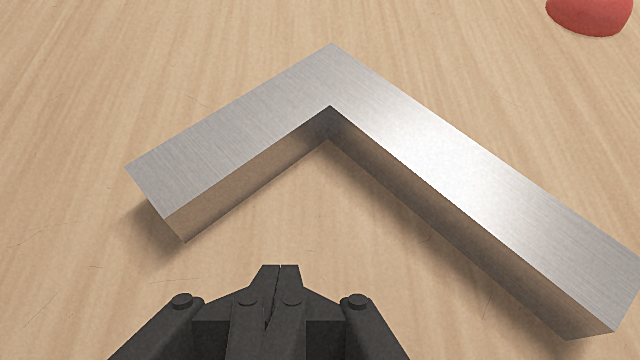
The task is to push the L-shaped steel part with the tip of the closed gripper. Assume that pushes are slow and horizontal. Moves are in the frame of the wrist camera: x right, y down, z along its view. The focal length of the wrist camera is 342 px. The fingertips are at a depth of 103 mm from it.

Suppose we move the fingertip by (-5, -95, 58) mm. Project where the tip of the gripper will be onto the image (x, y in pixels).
(284, 47)

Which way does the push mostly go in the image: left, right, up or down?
up

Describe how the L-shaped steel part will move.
It slides, and turns clockwise by about 40° (seen from above).

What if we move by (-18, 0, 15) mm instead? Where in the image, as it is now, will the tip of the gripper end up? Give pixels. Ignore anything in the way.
(233, 276)

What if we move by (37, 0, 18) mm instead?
(390, 273)

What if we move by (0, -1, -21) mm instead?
(270, 312)

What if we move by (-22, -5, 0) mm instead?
(206, 274)

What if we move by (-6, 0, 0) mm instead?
(262, 289)

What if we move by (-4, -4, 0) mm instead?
(267, 278)
